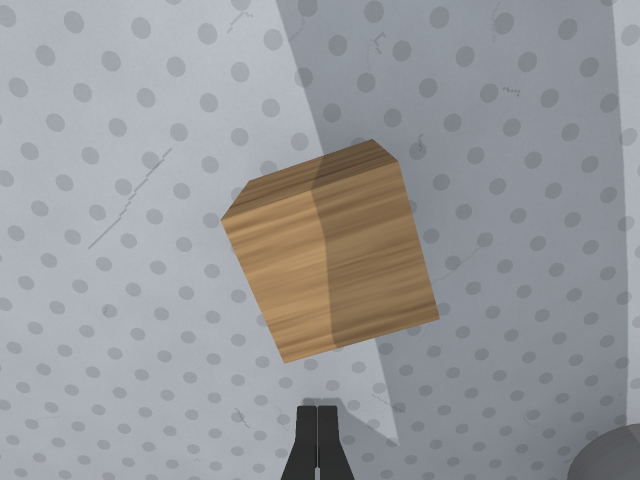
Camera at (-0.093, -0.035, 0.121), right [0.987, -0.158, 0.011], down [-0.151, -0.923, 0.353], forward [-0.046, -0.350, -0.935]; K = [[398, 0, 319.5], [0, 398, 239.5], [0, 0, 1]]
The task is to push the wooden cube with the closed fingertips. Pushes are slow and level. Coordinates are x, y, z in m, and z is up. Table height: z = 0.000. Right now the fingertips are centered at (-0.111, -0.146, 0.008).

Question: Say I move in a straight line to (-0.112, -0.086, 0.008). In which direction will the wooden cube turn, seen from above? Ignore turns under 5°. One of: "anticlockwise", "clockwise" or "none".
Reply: clockwise

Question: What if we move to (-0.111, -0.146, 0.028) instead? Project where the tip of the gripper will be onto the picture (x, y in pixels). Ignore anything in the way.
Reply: (317, 465)
